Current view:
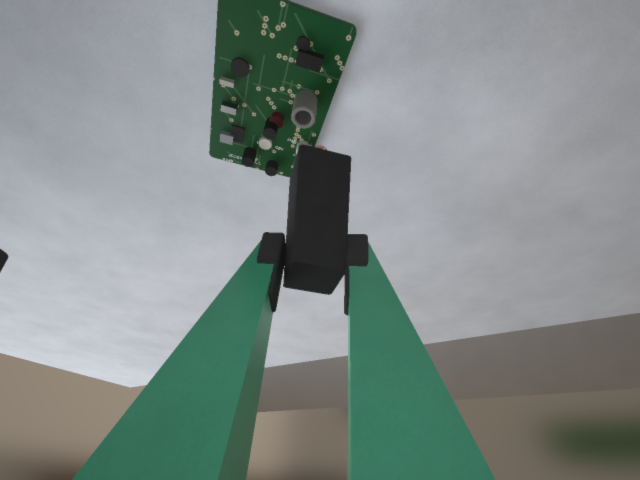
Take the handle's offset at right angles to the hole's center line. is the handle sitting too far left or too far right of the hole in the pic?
too far right

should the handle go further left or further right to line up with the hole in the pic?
further left

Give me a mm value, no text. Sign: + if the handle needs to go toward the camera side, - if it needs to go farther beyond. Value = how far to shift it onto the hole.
8

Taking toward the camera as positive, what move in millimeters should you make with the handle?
8 mm

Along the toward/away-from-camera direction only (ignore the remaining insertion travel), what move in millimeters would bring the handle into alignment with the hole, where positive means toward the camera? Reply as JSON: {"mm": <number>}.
{"mm": 8}
